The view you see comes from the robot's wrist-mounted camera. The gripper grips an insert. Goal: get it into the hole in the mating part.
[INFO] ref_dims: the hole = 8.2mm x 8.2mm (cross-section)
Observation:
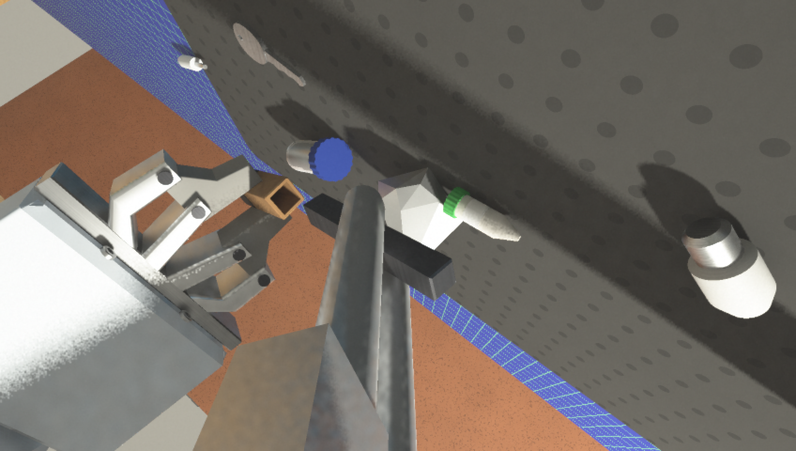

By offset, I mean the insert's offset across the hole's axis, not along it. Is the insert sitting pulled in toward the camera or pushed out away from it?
Pushed out away from the camera, 5.9 mm.

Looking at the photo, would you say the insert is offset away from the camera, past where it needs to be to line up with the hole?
Yes

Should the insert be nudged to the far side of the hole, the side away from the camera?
No

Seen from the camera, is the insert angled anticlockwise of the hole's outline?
No

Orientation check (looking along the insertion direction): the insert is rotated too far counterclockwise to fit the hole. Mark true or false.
False

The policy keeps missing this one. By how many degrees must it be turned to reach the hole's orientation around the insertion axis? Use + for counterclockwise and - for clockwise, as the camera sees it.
13°

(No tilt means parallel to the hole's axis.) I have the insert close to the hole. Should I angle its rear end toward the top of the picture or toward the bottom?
Top

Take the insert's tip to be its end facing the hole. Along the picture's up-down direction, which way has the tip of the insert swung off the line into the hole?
Upward

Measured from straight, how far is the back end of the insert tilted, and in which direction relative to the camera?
5°, away from the camera

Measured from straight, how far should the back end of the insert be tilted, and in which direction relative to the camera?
5°, toward the camera
